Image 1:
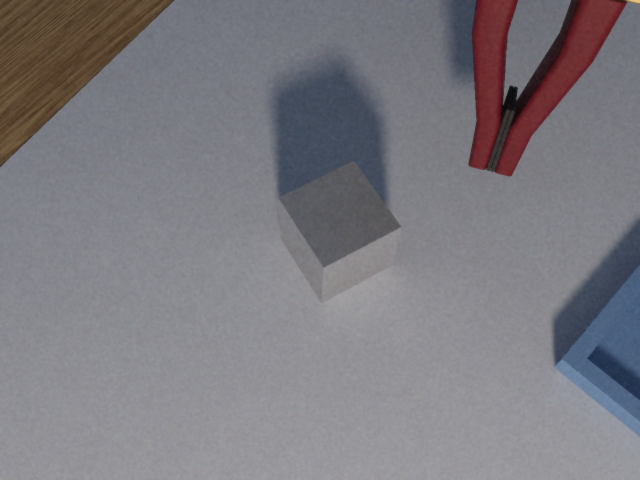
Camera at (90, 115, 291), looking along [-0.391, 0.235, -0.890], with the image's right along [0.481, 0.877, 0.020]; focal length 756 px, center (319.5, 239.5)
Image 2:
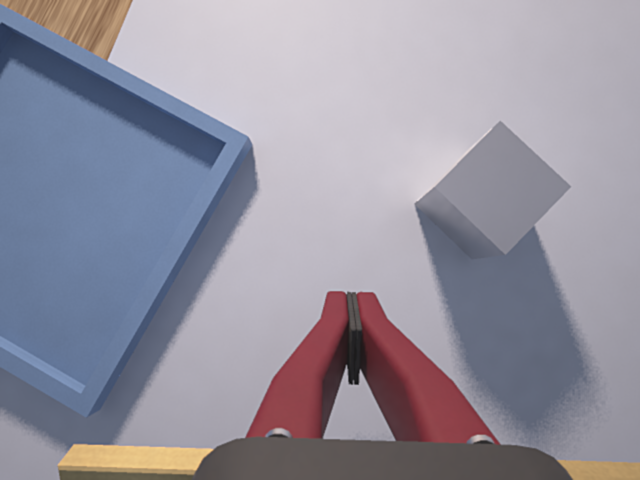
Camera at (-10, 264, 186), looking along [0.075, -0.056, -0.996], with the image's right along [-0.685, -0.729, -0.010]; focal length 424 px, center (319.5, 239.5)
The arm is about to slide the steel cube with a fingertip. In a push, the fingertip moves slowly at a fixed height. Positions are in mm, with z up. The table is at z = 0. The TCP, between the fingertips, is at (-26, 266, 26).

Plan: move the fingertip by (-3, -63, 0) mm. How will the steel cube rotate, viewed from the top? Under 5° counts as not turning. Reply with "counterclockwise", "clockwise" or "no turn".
no turn

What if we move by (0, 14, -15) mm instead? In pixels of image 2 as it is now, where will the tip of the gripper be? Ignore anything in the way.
(323, 335)

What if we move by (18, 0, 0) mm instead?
(317, 279)
